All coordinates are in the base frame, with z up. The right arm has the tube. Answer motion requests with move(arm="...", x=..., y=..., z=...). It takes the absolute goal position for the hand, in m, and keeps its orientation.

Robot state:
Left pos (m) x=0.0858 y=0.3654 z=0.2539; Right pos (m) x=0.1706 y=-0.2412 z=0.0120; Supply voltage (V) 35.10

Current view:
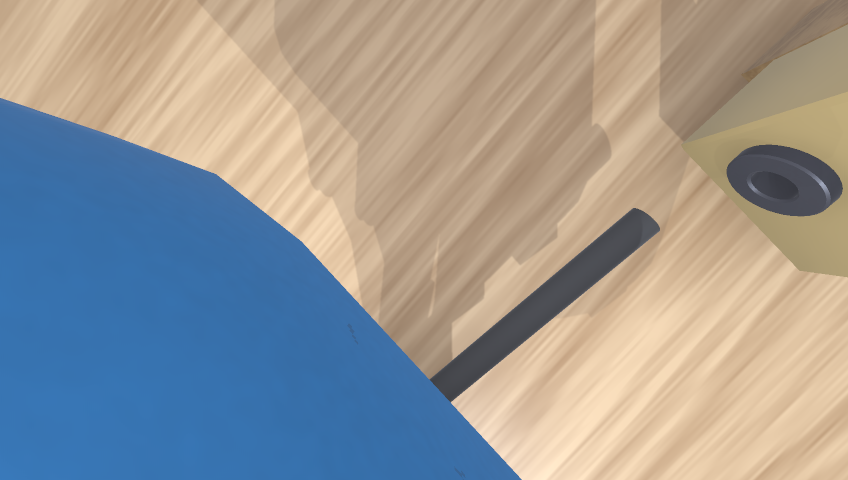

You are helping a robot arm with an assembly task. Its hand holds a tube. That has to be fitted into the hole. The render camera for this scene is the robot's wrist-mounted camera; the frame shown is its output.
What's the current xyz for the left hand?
x=0.0858 y=0.3654 z=0.2539
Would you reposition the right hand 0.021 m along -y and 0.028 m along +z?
move(arm="right", x=0.1706, y=-0.2622, z=0.0400)
